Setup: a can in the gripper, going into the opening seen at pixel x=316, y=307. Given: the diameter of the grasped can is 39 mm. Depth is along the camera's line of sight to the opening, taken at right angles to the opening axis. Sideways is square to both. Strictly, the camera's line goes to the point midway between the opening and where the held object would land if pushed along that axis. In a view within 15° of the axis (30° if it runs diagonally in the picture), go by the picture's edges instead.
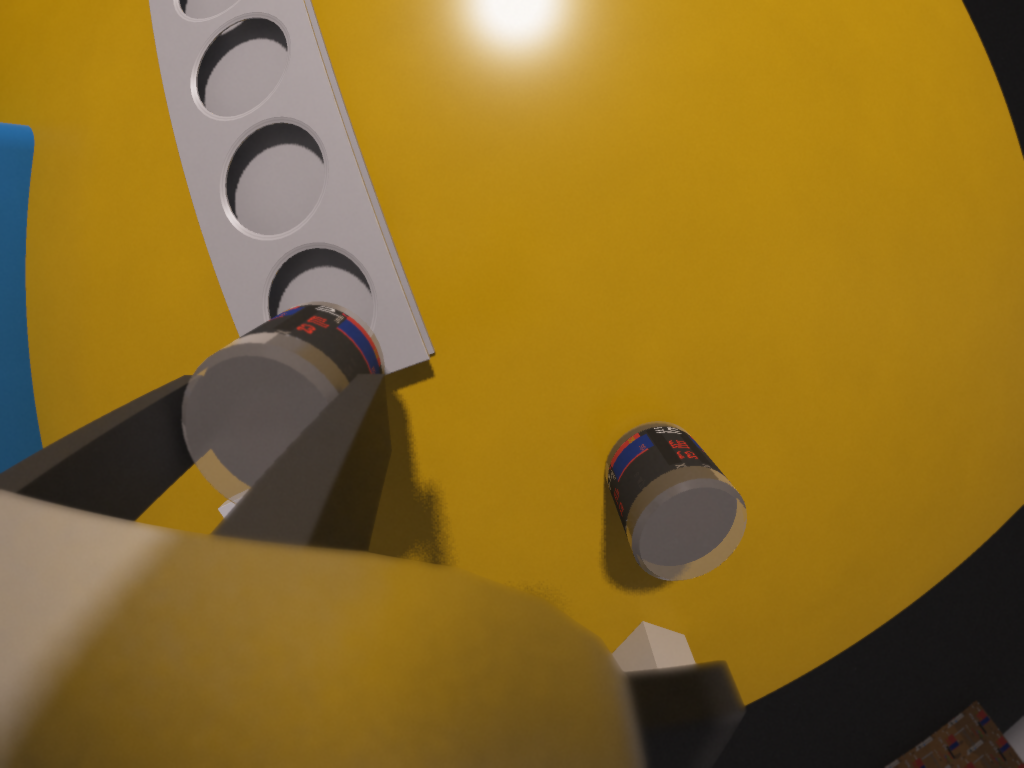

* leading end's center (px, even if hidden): (321, 365)
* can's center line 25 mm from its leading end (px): (297, 394)
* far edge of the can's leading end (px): (275, 389)
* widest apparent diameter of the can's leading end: 116 px
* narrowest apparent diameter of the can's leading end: 107 px
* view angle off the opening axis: 24°
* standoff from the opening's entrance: 27 mm
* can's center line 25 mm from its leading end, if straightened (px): (286, 390)
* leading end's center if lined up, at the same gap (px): (283, 319)
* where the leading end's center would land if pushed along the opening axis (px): (350, 346)
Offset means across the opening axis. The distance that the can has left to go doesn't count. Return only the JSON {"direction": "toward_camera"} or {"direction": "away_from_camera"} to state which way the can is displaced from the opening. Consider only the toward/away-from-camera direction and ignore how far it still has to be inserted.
{"direction": "toward_camera"}
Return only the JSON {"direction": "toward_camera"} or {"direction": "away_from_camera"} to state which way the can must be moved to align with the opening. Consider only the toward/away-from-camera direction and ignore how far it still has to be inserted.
{"direction": "away_from_camera"}
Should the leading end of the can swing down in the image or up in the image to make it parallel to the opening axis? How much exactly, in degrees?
5° down
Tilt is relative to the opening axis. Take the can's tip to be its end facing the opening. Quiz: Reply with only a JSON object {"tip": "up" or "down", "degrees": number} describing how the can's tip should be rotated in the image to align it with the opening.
{"tip": "down", "degrees": 5}
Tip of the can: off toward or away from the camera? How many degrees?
Away, 6°
